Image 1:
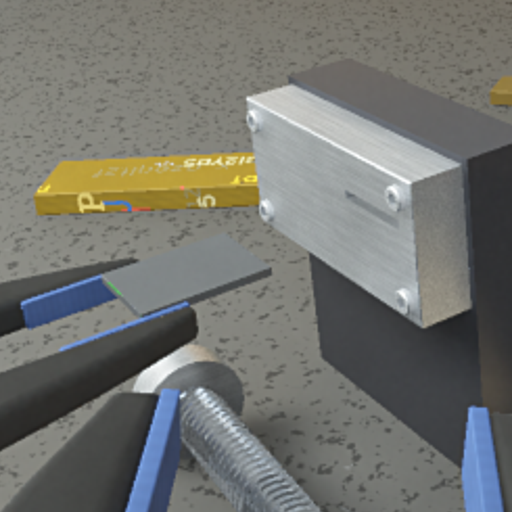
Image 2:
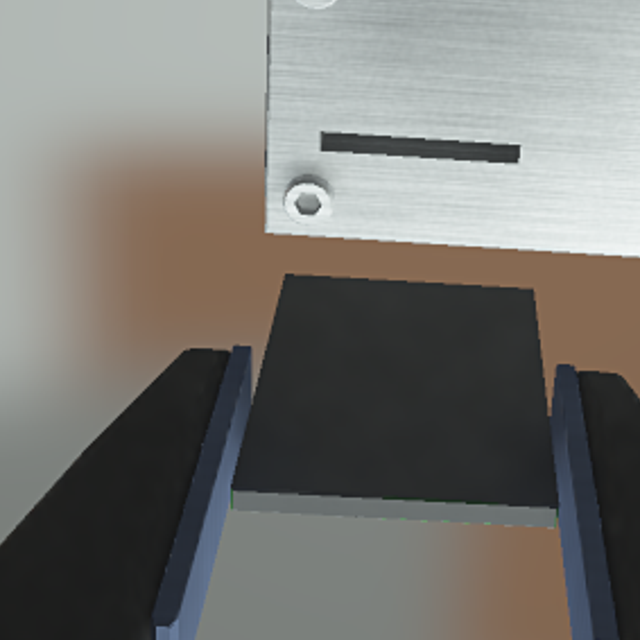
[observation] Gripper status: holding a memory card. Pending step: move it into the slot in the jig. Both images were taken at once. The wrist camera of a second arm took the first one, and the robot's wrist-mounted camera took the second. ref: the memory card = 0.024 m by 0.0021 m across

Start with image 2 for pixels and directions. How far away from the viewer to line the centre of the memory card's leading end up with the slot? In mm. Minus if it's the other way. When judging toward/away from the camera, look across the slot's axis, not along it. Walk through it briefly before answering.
Image 2: leading end at (409, 289), slot at (420, 148)
Image 1: leading end at (248, 253), slot at (371, 209)
Let g be the gap along the axis, d the offset away from image 2's camera, and s the offset to the right in image 2
s ≈ 0.1 mm
In image 2 it looks 13.7 mm out along the axis: 0.4 g + 0.92 d = 13.7
In image 1 it looks 30.7 mm out along the axis: 0.89 g - 0.23 d + 0.4 s = 30.7
Solving: g = 34.4 mm, d = -0.1 mm
So: 0.1
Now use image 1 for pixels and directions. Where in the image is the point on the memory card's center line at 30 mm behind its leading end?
(129, 295)
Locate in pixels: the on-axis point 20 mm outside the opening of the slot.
(301, 233)
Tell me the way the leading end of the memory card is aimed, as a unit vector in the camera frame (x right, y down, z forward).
[0.83, -0.27, 0.48]
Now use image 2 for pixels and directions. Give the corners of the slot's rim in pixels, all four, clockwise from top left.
(320, 131), (520, 144), (518, 164), (319, 151)
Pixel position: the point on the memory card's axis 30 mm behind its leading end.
(395, 491)
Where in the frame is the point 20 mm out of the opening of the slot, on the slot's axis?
(414, 221)
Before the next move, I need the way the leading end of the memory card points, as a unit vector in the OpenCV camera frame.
[-0.01, -0.35, 0.94]
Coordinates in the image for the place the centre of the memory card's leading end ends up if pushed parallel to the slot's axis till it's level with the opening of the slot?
(420, 147)
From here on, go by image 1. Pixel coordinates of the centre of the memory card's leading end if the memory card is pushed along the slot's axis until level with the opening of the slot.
(371, 209)
